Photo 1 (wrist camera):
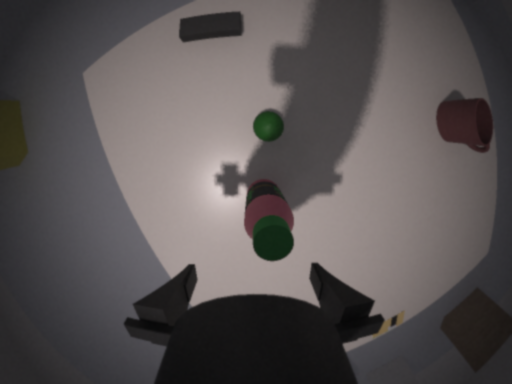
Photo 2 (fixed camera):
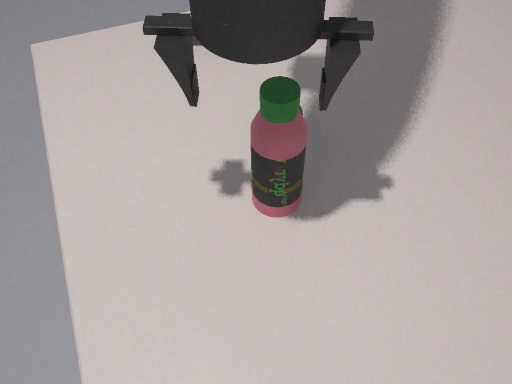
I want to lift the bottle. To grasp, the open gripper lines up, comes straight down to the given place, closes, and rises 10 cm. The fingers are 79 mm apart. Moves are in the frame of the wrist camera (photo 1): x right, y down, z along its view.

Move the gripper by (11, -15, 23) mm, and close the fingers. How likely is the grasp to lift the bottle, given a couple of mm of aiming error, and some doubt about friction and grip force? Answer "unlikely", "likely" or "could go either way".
could go either way
